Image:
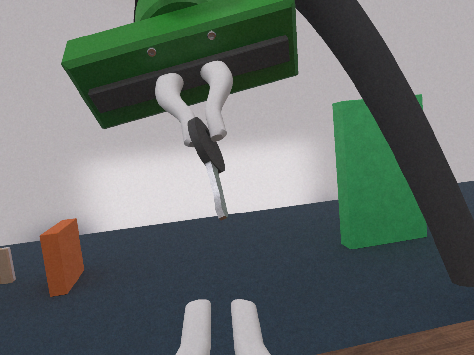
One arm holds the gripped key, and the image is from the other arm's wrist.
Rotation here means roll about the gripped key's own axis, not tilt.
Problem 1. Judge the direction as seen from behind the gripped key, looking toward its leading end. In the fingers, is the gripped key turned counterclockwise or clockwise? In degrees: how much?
Clockwise, 16°
